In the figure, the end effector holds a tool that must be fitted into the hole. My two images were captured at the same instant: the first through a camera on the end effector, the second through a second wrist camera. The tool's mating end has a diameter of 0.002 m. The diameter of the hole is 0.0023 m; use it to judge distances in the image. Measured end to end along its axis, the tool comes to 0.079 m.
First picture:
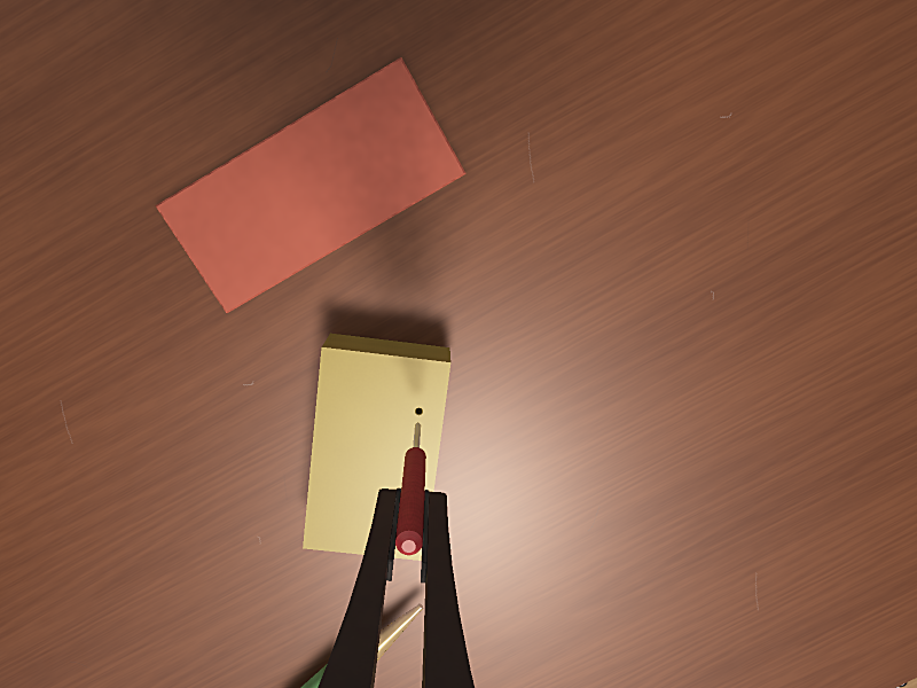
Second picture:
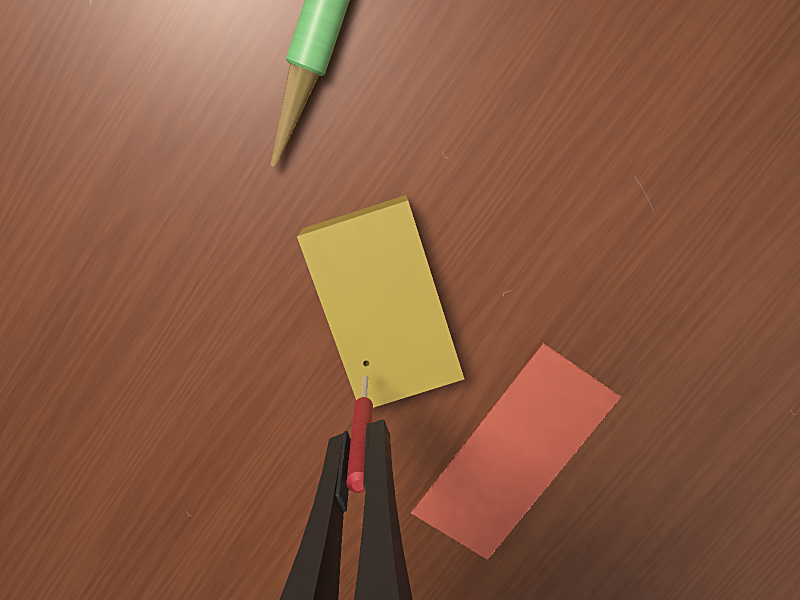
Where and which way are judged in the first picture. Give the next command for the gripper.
It's lined up and straight, so guide it straight in.
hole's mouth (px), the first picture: (418, 411)
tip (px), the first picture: (418, 422)
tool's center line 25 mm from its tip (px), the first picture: (415, 452)
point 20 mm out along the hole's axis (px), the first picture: (417, 432)
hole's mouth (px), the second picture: (366, 363)
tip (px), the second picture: (365, 374)
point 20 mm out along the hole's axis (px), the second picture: (365, 383)
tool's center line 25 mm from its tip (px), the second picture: (363, 401)
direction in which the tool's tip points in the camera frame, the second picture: [-0.03, -0.24, 0.97]
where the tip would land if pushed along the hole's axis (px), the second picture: (366, 364)
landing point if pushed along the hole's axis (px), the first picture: (419, 410)
